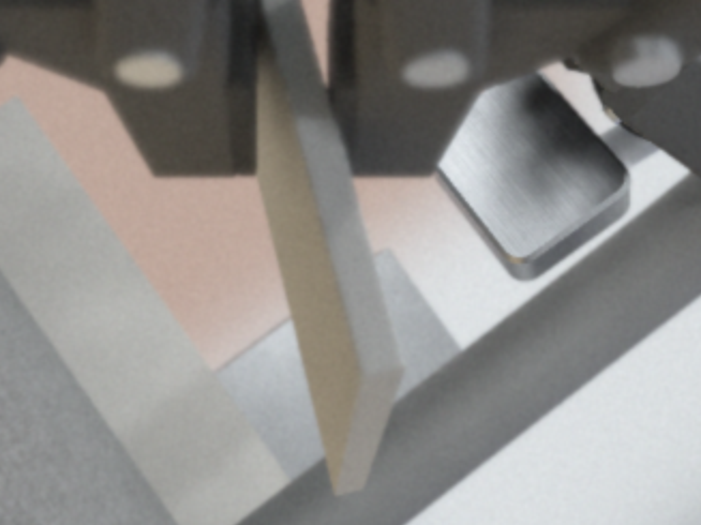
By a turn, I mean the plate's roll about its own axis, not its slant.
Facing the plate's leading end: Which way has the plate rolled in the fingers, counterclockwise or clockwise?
Clockwise

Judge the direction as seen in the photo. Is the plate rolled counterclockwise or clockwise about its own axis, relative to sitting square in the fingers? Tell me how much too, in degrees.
13° counterclockwise

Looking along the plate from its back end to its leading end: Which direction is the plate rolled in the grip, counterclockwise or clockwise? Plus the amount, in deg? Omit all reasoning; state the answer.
13° counterclockwise

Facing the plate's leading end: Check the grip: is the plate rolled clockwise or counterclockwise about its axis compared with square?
Clockwise
